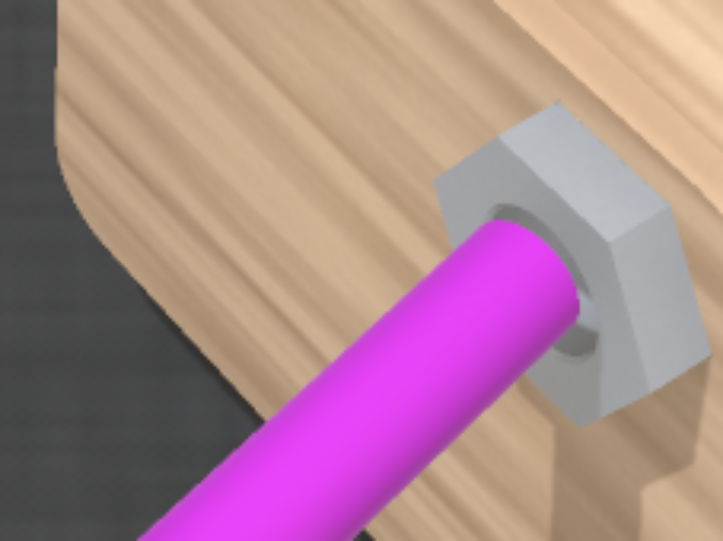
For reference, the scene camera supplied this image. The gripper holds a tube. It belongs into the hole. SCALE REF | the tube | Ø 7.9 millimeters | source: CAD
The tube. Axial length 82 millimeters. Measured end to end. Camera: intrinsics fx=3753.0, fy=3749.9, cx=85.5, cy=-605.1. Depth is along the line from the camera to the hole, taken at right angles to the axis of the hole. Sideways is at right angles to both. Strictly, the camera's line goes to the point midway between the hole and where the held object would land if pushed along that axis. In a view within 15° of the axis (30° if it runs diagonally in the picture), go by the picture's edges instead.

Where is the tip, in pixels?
(525, 276)

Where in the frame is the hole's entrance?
(538, 283)

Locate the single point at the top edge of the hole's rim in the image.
(495, 211)

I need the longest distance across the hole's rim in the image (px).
168 px

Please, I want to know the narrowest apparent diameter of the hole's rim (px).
77 px

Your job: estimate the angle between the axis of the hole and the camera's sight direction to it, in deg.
61°

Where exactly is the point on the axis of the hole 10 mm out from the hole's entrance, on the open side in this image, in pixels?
(413, 359)

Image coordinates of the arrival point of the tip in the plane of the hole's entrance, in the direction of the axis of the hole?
(565, 252)

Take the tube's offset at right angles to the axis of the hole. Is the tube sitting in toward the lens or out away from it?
in

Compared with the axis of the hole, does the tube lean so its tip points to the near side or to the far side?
Far side

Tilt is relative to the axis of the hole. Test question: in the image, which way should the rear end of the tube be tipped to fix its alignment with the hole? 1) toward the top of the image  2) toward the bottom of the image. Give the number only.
1

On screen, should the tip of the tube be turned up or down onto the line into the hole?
down

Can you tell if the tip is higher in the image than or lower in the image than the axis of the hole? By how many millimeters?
Higher, 0.7 mm

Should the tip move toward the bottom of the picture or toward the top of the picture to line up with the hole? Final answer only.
Down
